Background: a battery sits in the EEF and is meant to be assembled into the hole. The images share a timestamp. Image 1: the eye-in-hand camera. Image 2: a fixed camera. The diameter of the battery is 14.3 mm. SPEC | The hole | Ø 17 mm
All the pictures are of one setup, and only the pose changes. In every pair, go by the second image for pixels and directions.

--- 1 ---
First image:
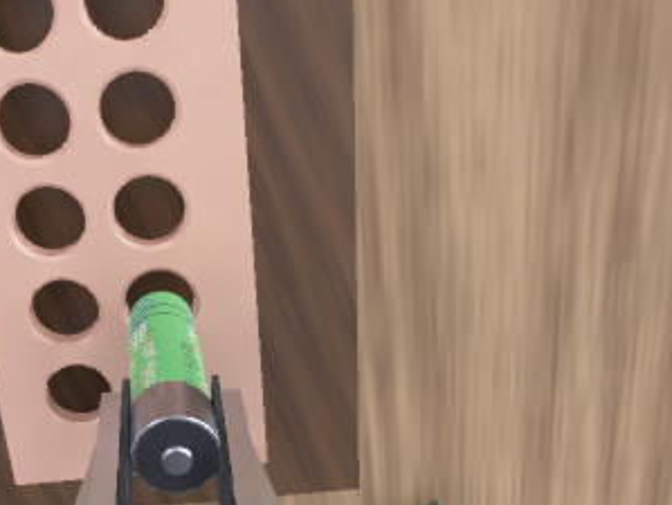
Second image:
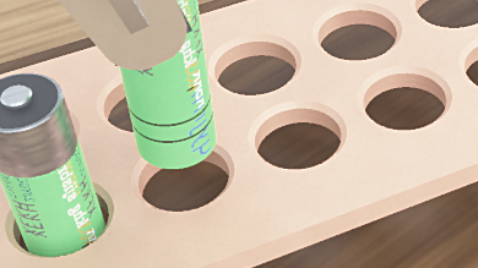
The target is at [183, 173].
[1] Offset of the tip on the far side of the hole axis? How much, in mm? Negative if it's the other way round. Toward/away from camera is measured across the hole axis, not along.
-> -0.2
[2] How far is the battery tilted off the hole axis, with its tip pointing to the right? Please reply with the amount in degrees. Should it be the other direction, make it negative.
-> -2
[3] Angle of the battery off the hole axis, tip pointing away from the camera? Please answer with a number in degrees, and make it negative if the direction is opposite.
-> 2
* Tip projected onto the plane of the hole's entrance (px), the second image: [184, 174]
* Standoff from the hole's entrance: 8.8 mm

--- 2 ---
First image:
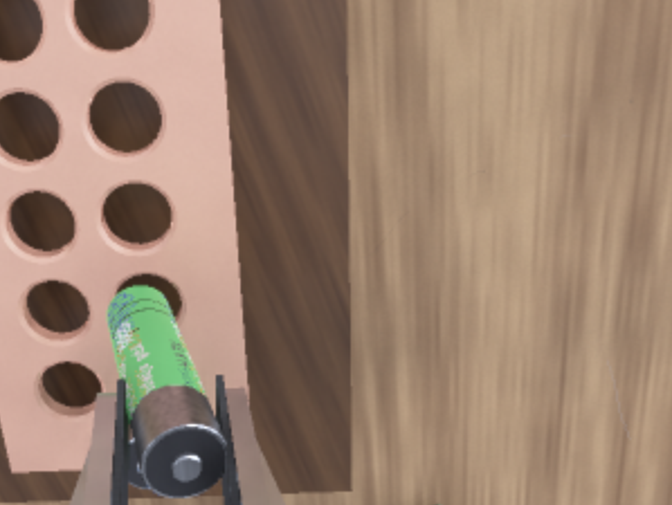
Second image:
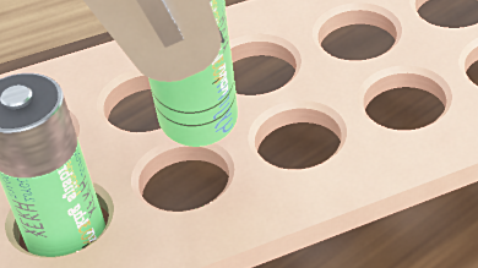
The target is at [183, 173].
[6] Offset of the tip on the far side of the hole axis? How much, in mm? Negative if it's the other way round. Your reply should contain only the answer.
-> 1.4
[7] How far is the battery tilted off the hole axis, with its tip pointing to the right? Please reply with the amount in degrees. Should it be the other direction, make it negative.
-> -1
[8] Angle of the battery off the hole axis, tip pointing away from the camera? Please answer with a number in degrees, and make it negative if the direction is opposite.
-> 14
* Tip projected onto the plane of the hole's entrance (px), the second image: [208, 163]
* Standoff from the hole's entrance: 13.0 mm

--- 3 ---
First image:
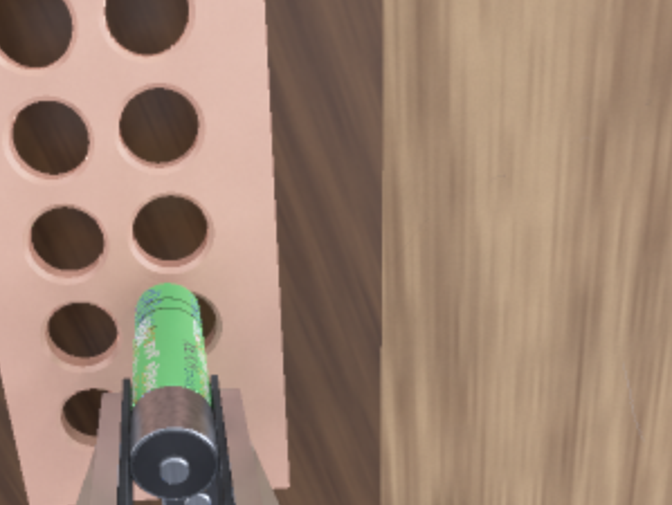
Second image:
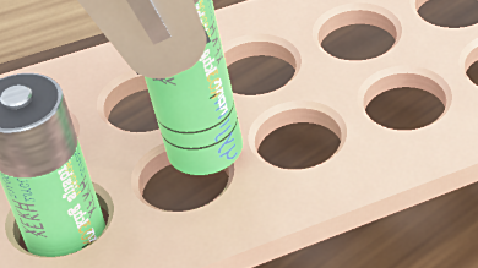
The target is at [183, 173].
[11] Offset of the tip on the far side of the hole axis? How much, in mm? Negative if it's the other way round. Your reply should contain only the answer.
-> 3.5
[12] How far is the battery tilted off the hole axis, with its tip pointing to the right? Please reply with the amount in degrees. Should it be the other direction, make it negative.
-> 2
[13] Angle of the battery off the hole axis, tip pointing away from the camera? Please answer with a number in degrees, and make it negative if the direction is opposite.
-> 0
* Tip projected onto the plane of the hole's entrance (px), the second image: [207, 155]
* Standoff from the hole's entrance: 1.9 mm

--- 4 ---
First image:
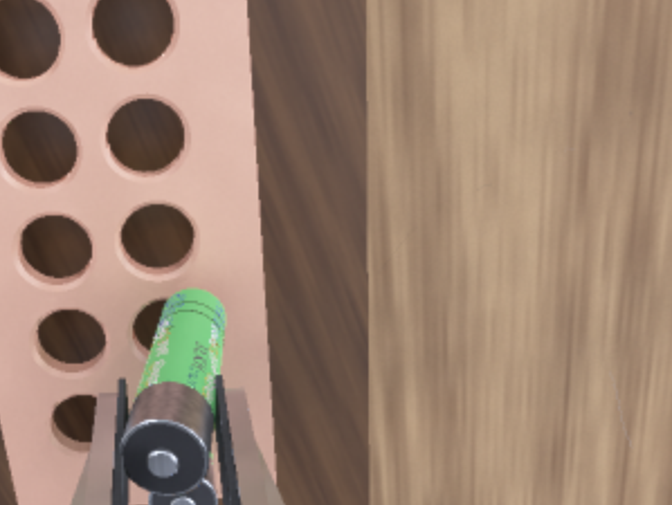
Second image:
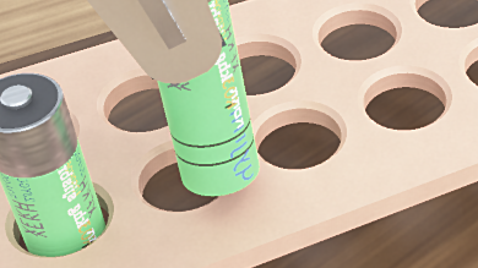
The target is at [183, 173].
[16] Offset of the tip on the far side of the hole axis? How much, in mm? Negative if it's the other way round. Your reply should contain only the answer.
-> -5.3
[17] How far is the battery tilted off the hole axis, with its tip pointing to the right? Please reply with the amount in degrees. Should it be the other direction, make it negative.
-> 1
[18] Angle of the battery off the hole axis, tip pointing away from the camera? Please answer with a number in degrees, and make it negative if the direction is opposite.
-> -9
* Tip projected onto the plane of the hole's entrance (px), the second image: [223, 186]
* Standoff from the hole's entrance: 3.6 mm

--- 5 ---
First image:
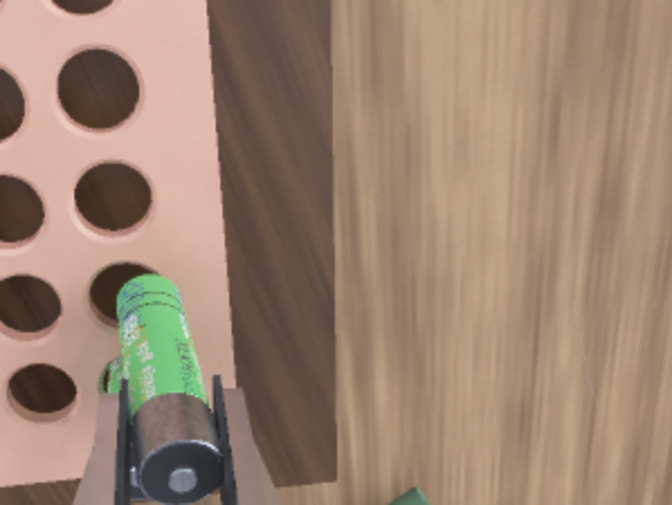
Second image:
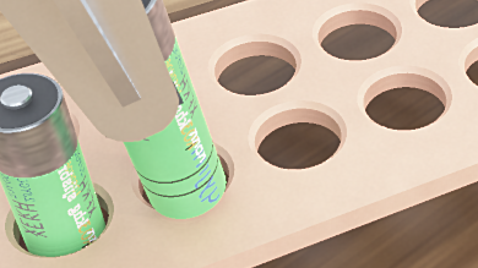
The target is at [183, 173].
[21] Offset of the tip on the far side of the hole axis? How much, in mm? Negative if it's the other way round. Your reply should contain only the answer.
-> -4.9
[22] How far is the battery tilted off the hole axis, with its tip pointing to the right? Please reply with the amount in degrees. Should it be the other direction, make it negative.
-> 5
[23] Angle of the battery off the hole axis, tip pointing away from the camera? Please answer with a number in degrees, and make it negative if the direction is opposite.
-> 5
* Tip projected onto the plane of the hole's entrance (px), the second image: [188, 192]
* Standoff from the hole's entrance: 1.0 mm
